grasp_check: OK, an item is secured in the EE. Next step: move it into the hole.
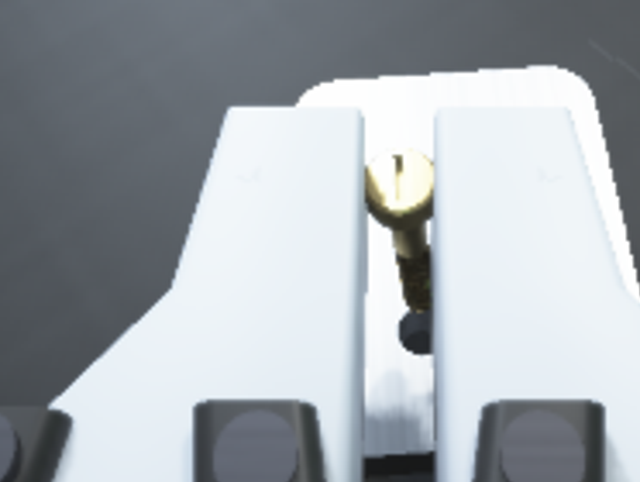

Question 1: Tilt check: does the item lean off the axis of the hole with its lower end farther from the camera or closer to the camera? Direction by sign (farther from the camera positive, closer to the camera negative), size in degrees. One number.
0

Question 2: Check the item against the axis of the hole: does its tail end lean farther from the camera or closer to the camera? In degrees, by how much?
0°

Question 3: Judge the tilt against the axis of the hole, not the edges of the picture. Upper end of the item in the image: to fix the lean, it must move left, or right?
right

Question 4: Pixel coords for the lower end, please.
(420, 296)

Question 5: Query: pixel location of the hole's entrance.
(421, 330)

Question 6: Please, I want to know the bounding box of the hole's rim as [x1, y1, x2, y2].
[397, 306, 446, 355]

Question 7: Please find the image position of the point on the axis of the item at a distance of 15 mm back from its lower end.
(404, 205)

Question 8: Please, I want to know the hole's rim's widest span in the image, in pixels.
49 px

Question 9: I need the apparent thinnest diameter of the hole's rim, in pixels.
48 px

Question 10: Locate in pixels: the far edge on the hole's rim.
(420, 306)

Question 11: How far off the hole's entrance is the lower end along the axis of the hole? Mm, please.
7.4 mm

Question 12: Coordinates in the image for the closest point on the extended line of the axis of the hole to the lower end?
(419, 293)

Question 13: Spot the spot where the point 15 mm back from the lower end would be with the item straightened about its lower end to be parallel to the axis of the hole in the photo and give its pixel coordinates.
(415, 205)

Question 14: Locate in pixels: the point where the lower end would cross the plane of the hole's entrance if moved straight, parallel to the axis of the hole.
(421, 334)
